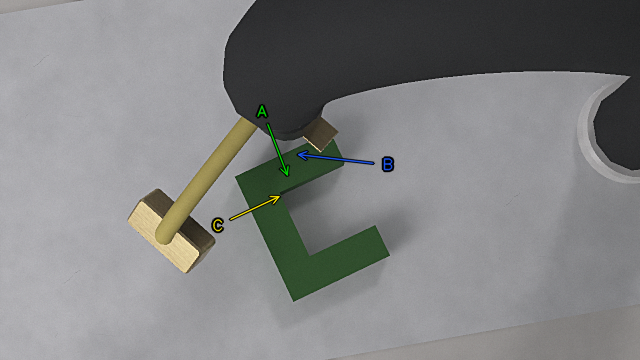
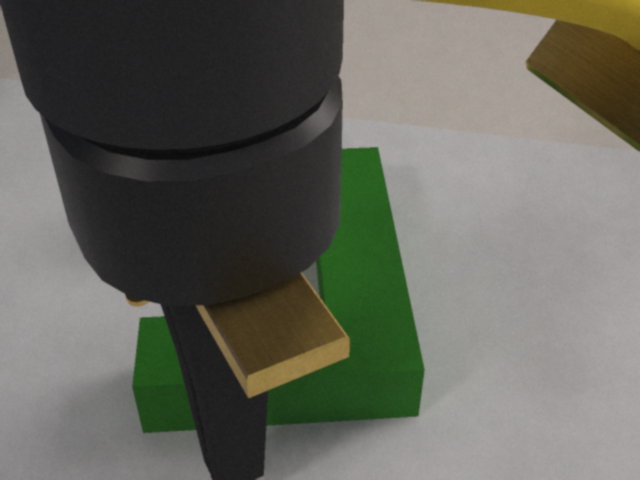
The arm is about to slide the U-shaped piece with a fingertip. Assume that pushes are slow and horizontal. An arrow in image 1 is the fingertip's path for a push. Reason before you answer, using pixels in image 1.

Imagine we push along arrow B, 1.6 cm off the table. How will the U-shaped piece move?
Center of mass: (304, 220)
Path: (373, 163) to (298, 154)
Looking along the push, its line passes 5.5 cm right of the center of mass.
Pushing on the right turns it counterclockwise.
Answer: It slides, and turns counterclockwise by about 25° (seen from above).
